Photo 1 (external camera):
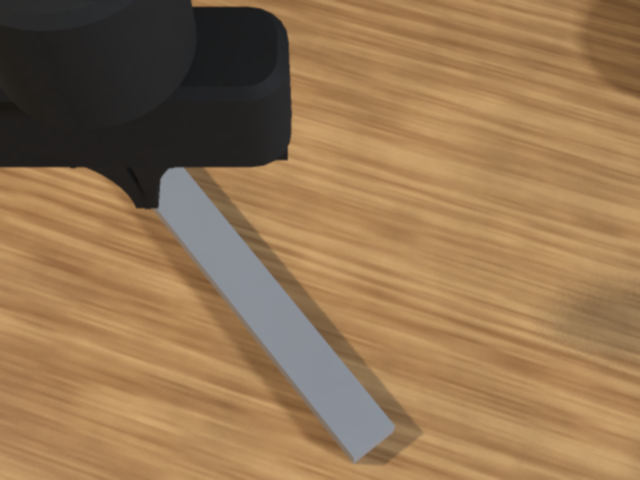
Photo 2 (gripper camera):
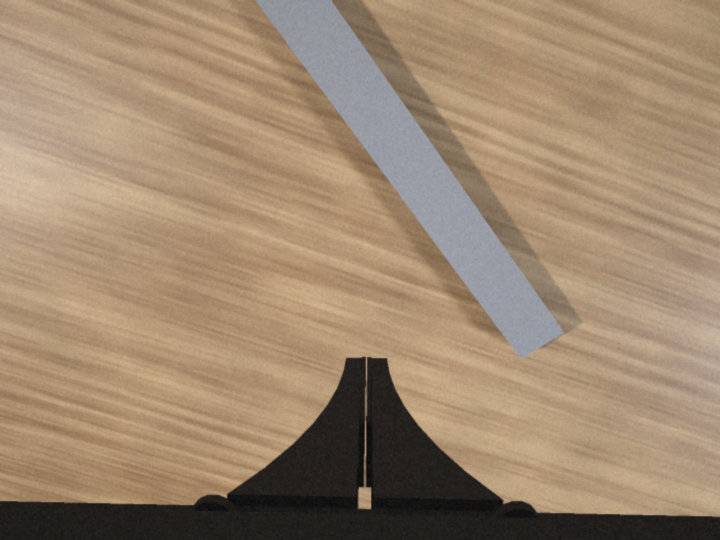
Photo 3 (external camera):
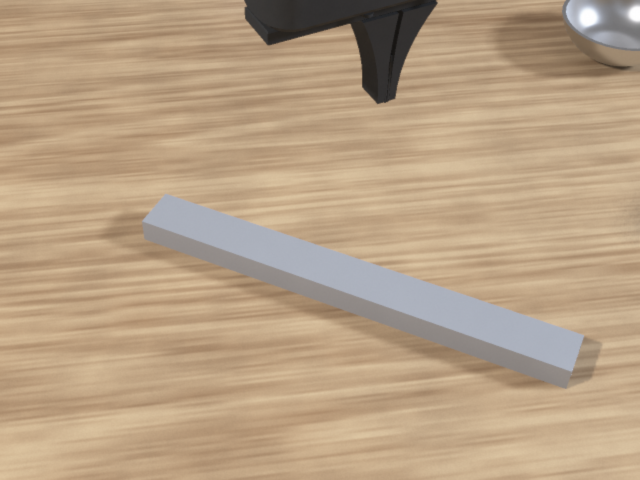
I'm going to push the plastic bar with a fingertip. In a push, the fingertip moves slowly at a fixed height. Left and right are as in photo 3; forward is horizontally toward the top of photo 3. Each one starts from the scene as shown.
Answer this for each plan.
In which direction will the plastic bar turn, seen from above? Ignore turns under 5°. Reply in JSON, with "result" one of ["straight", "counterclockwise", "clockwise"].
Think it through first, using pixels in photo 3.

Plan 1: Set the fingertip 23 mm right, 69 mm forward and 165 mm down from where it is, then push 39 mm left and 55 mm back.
Center of mass: (351, 284)
Path: (393, 250) to (328, 318)
Looking along the push, its line passes 5 mm left of the center of mass.
Pushing on the left turns it clockwise.
Answer: {"result": "clockwise"}

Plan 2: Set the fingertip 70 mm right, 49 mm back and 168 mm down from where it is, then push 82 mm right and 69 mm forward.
Center of mass: (351, 284)
Path: (495, 418) to (625, 320)
Looking along the push, its line passes 116 mm right of the center of mass.
Pushing on the right turns it counterclockwise.
Answer: {"result": "counterclockwise"}
